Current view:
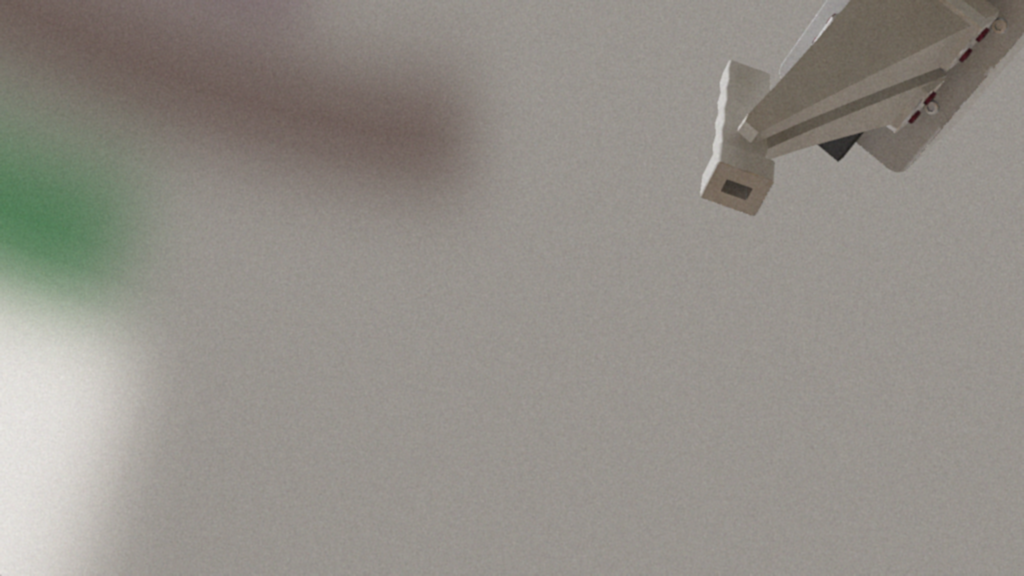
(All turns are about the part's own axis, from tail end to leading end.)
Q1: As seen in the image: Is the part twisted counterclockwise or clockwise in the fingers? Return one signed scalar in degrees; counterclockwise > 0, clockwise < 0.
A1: 7
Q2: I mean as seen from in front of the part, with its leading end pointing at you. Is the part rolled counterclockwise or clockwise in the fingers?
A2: Counterclockwise
